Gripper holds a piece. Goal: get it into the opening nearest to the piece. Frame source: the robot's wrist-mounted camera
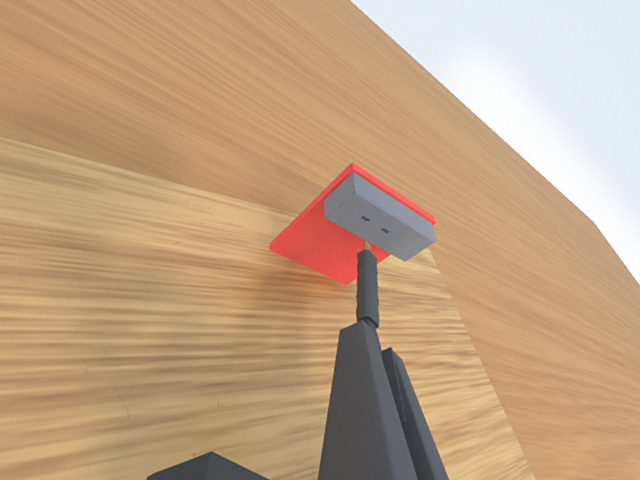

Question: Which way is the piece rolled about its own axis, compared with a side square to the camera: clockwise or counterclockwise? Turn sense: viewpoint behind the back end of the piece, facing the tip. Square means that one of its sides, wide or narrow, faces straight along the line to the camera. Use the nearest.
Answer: Counterclockwise

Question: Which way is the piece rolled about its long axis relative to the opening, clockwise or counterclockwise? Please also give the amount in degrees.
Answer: Hard to tell from this view: probably between 32.0 degrees clockwise and 4.0 degrees counterclockwise. A closer look or another angle would help.

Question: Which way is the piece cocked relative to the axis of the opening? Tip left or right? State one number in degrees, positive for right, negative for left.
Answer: 4.2

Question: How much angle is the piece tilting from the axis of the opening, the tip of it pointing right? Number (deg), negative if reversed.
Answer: 4.2

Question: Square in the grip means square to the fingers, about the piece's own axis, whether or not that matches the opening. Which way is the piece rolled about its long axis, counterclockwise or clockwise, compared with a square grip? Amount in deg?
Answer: Unclear from this view: probably between 26.0 degrees clockwise and 10.0 degrees counterclockwise. I'd look again from closer, or from another side.

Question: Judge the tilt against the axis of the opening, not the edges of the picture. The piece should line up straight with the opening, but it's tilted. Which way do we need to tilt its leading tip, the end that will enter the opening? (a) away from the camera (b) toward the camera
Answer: b

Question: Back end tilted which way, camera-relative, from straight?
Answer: Toward the camera.

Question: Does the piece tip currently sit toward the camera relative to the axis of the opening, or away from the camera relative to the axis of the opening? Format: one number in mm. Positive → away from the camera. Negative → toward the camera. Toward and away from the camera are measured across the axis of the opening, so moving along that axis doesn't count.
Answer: 4.1

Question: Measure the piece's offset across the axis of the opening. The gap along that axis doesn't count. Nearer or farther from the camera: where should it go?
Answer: nearer
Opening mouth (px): (365, 219)
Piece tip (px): (367, 243)
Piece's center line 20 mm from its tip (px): (367, 275)
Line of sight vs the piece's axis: 41.3 degrees
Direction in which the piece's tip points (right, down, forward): [0.09, -0.65, 0.75]
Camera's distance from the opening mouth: 17.1 cm
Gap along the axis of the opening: 11.2 mm
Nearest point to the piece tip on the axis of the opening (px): (367, 236)
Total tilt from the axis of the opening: 9.1 degrees
